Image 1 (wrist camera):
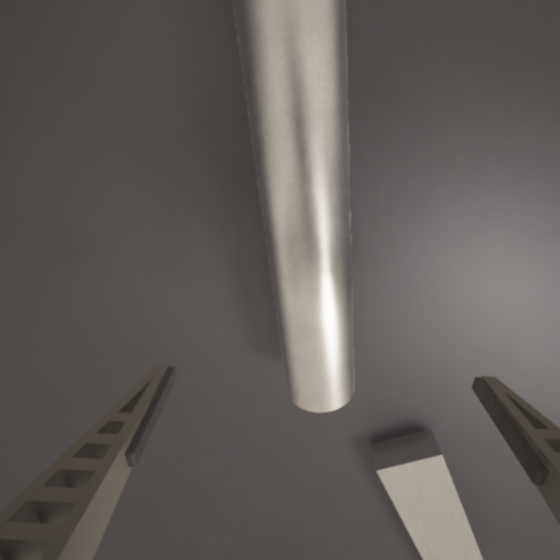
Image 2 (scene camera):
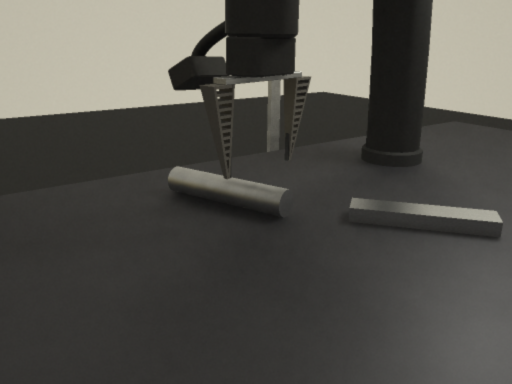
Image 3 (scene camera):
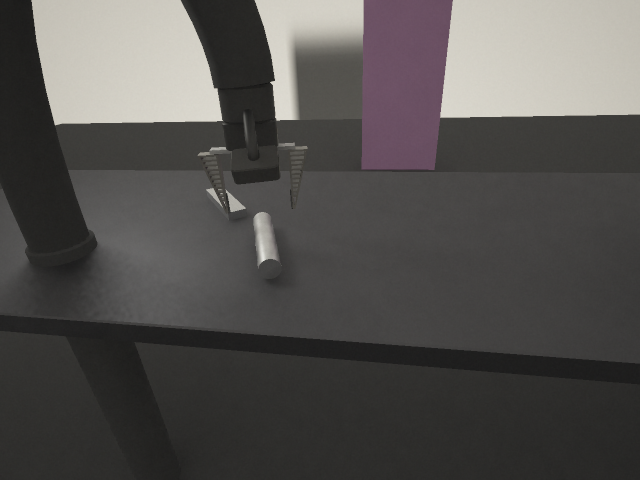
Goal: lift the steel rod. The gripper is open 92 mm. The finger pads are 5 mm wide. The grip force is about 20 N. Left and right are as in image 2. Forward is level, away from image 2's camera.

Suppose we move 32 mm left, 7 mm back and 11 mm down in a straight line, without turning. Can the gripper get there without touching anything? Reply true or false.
true
